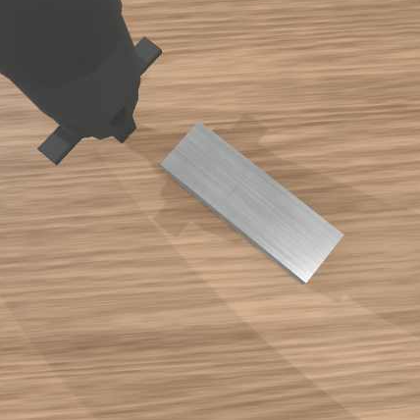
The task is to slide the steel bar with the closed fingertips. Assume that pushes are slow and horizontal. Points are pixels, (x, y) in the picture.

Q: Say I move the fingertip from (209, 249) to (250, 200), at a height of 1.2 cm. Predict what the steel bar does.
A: It slides along with almost no turn.
